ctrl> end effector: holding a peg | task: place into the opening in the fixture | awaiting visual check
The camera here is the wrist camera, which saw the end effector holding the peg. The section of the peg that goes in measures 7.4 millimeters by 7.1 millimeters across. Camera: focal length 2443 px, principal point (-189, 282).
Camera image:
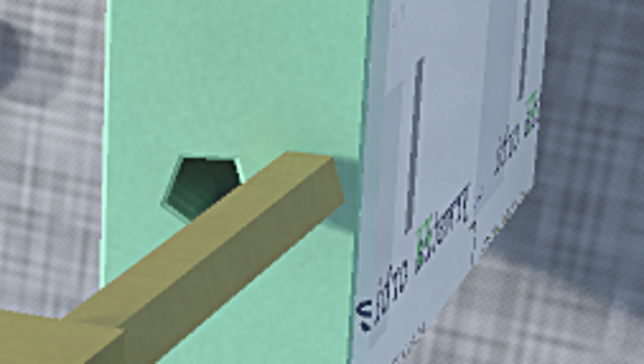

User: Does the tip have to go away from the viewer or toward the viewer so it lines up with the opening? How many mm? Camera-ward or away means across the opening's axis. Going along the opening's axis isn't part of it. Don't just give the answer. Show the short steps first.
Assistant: Tip at (308, 184), opening at (207, 193)
Gap along the axis ≈ 1.1 mm
Pushed straight in, it lands at (309, 181)
Its miss has a component of 30.5 px toward the viewer
Scale that way ≈ 9.85 px/mm
Offset = 30.5 / 9.85 = 3.1 mm
So: away, 3.1 mm
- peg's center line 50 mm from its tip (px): (106, 346)
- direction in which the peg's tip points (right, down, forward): [0.49, -0.29, 0.82]
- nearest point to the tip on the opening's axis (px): (206, 196)
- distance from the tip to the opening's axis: 9.8 mm
